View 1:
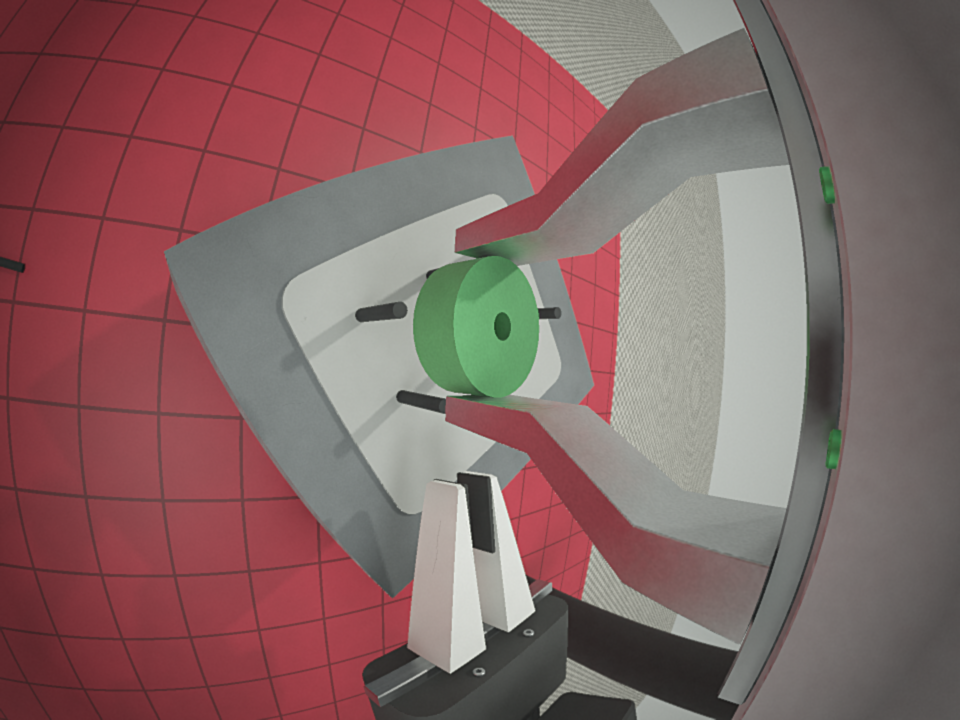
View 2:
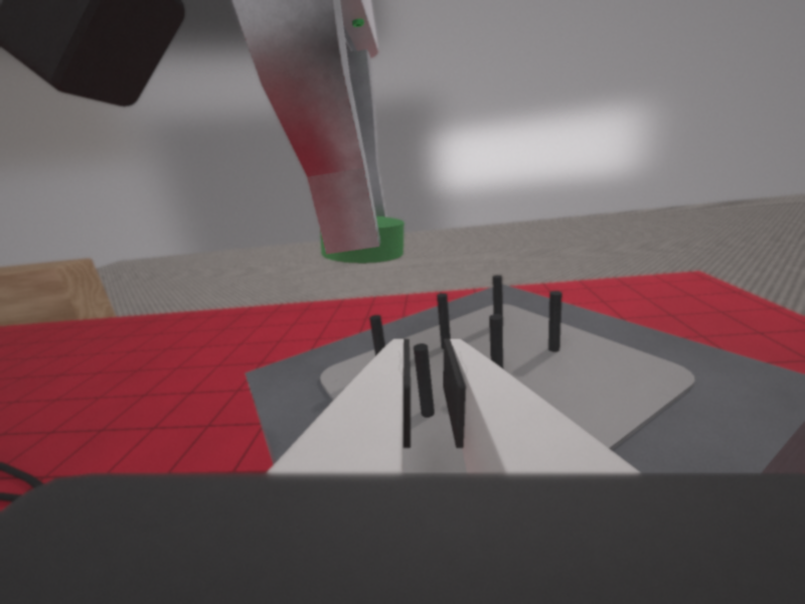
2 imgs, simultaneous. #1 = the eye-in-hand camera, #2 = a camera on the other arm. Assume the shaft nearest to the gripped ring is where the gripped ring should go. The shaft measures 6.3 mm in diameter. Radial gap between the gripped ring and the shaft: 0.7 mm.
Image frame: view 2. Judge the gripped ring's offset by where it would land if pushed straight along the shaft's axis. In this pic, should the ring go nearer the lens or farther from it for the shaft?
Farther
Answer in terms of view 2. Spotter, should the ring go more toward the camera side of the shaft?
No
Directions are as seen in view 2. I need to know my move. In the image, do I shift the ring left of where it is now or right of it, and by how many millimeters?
Right of it, 1 mm
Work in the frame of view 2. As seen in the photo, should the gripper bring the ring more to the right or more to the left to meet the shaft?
It should bring it more to the right.
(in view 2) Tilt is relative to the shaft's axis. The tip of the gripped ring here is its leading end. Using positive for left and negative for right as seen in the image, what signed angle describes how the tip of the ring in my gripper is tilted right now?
7.8°
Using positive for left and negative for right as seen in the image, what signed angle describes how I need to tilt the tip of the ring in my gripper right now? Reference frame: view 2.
-7.8°
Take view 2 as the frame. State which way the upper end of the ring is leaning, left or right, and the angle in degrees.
Right, 7.8 degrees
